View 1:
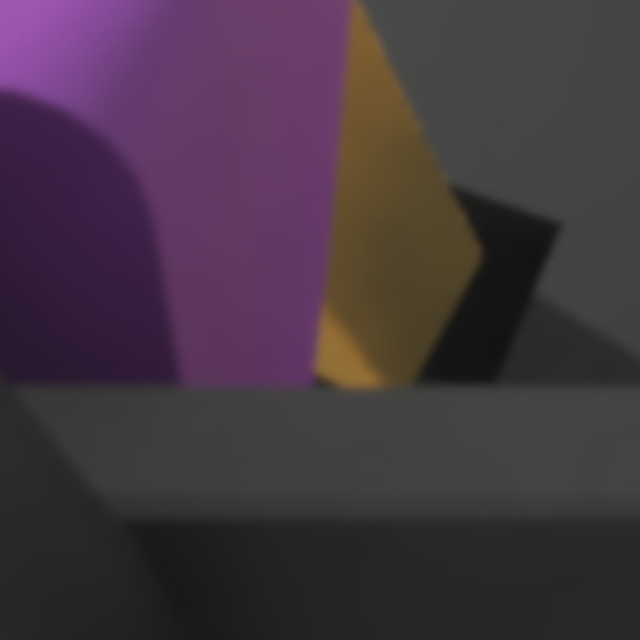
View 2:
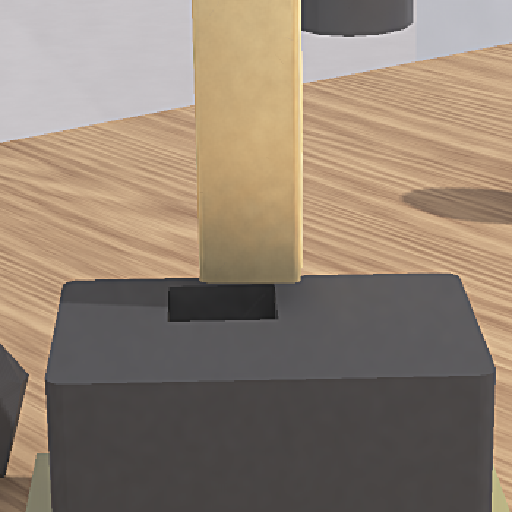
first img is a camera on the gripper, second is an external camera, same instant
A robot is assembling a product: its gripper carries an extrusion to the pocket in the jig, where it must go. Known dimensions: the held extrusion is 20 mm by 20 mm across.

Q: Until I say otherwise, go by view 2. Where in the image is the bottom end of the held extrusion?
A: [252, 264]
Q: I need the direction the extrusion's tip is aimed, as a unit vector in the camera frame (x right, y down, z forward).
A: [0.03, 0.92, 0.40]
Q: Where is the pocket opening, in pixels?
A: [222, 302]
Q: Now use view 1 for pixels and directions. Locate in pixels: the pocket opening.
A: [446, 280]
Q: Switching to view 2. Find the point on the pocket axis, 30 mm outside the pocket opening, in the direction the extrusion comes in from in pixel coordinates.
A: [219, 157]
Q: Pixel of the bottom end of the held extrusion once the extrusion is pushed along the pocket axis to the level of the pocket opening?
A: [252, 293]
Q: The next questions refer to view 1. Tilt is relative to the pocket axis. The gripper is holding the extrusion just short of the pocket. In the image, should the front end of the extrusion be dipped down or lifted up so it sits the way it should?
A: up
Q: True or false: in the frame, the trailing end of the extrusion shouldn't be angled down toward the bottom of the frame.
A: False
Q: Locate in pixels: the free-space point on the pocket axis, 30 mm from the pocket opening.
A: [392, 206]
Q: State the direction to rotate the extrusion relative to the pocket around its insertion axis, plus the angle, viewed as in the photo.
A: counterclockwise, 5°
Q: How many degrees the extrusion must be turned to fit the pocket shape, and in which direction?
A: 5° counterclockwise
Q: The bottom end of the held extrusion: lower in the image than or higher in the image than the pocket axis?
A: Lower
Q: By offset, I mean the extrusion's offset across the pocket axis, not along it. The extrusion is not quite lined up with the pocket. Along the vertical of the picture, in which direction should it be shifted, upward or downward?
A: Upward
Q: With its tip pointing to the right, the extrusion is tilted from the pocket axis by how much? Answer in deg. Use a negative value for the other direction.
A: -1
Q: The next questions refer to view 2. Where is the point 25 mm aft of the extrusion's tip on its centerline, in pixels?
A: [250, 145]
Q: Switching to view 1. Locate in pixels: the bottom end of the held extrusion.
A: [369, 294]
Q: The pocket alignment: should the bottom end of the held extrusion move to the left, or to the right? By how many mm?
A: 8 mm right
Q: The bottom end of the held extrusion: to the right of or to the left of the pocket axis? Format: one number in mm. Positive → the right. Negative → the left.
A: -8
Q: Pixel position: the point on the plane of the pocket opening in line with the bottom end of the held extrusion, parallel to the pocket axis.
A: [381, 307]
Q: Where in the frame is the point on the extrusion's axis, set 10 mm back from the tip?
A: [351, 267]
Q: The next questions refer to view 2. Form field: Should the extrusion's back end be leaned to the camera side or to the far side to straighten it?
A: The back end should be leaned 3° to the far side.
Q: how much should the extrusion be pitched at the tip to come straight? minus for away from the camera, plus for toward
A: +3°
